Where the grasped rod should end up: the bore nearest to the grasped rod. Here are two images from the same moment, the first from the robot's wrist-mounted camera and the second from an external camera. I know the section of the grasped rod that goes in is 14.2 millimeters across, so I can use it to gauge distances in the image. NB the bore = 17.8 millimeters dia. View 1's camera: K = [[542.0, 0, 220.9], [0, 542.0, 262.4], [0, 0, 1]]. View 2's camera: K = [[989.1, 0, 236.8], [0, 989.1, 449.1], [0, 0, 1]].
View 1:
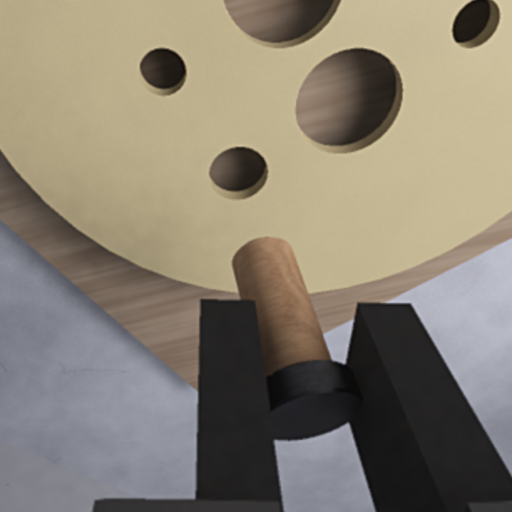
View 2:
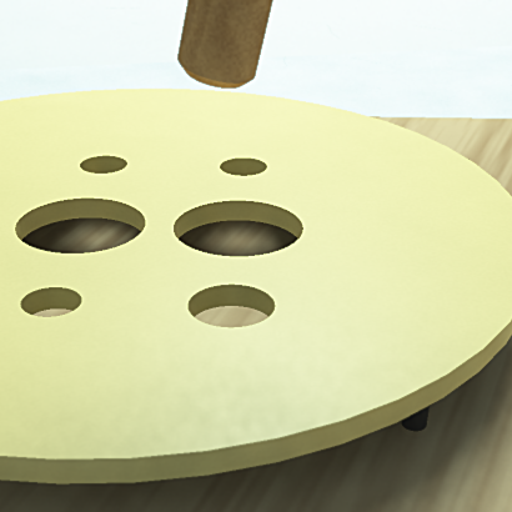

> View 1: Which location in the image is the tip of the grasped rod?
[260, 253]
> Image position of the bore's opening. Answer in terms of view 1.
[238, 174]
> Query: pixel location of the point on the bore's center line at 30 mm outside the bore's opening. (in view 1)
[251, 230]
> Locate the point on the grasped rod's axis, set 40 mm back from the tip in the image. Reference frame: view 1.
[310, 415]
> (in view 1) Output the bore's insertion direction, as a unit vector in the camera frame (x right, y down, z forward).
[-0.08, -0.60, 0.79]
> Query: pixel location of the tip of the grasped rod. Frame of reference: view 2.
[214, 76]
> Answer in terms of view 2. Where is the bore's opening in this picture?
[231, 305]
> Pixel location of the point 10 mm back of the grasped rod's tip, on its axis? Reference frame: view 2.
[226, 18]
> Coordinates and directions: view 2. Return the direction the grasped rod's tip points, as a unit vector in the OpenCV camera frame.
[-0.22, 0.75, 0.63]
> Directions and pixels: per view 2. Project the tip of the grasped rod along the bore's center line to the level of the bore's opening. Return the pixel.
[217, 299]
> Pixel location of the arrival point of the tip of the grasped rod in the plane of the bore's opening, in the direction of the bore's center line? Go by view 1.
[239, 163]
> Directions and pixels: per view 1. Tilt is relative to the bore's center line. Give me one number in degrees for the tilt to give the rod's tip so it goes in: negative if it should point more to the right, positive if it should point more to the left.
-3°
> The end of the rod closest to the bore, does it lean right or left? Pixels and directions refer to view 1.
It leans left.
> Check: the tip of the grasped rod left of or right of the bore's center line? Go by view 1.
right
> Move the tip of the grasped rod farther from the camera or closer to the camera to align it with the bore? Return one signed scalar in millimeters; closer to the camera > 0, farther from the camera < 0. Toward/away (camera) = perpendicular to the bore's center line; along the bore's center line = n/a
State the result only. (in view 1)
-3
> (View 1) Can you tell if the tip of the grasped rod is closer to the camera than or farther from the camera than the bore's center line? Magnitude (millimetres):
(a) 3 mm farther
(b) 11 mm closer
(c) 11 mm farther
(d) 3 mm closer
d
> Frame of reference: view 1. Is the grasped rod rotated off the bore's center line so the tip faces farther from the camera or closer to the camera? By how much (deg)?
closer, 13 degrees
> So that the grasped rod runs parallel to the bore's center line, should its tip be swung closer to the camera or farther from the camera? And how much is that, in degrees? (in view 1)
farther, 13 degrees
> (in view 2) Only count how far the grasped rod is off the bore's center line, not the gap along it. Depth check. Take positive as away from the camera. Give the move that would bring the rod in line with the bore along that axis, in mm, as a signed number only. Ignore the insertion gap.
-2
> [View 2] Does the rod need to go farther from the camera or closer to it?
Closer to the camera, by 2 mm.
